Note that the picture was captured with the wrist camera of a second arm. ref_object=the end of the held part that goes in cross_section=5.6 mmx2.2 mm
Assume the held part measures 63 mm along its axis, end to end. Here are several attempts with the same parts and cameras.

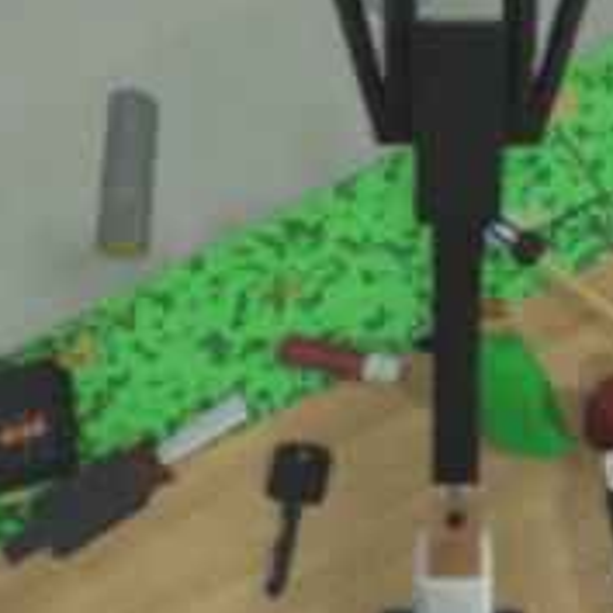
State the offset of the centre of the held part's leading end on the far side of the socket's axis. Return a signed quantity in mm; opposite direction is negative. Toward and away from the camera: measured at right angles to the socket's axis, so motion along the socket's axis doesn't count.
0.0
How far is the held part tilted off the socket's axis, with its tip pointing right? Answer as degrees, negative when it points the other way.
0
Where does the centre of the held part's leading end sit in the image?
x=455, y=501

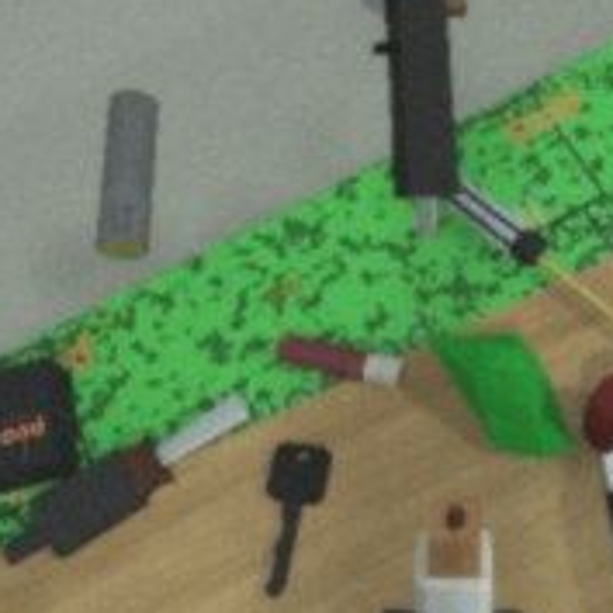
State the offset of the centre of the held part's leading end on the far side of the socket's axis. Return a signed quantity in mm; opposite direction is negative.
+0.8
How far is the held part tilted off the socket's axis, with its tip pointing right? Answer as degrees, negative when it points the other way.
+4
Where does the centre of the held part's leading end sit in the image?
x=428, y=238

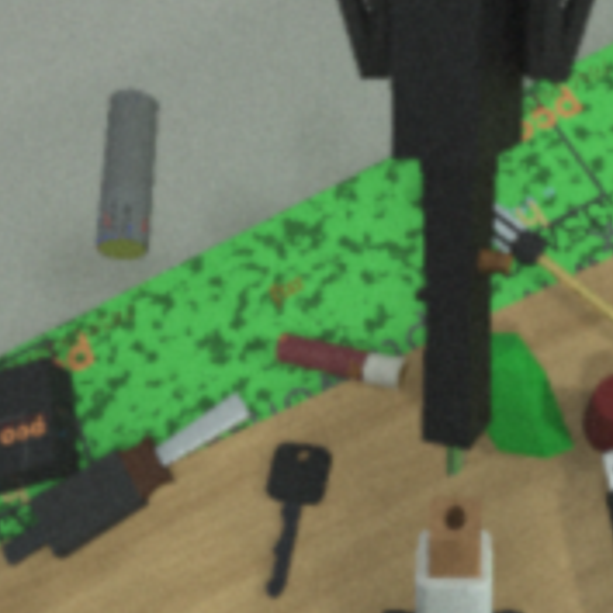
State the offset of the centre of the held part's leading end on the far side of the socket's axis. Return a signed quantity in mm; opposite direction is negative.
-4.2
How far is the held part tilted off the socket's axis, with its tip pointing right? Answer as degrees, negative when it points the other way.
0
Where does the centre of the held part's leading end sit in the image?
x=456, y=466

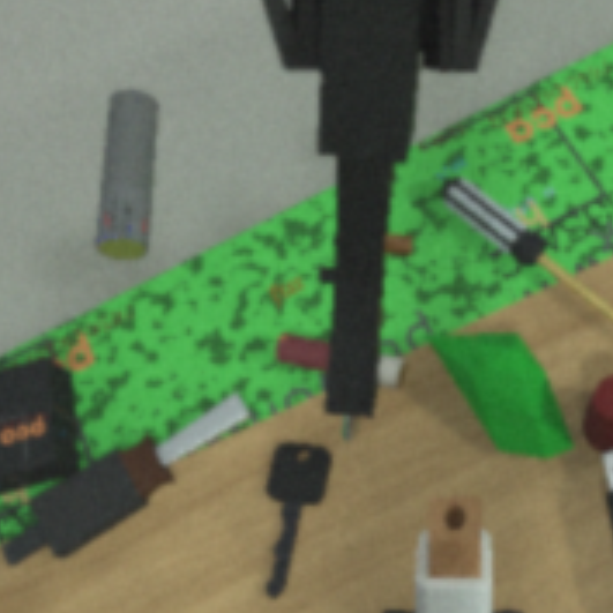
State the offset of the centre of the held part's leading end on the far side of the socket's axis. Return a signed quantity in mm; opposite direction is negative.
+5.3
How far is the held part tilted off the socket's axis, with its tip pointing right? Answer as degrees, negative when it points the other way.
-5
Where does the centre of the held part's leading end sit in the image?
x=350, y=431
